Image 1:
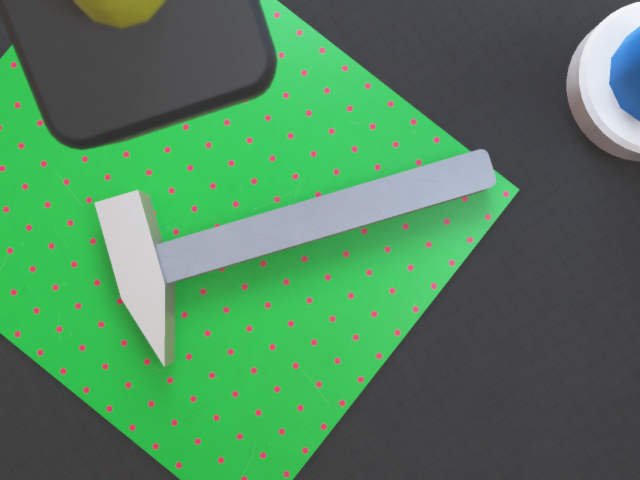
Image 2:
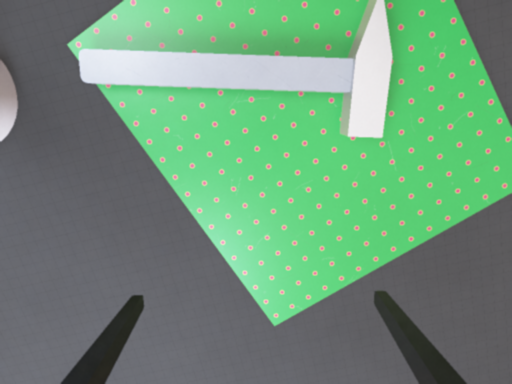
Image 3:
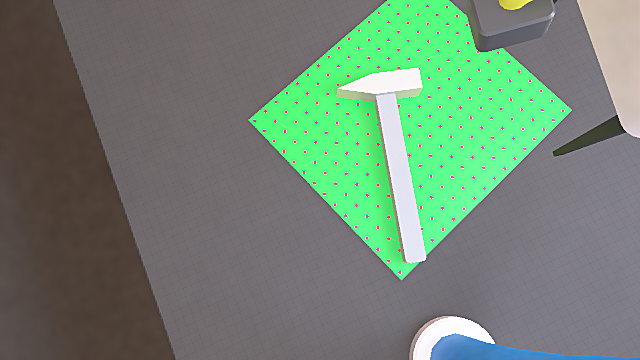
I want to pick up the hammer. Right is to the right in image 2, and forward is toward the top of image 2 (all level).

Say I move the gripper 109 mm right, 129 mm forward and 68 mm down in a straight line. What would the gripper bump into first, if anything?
Nothing
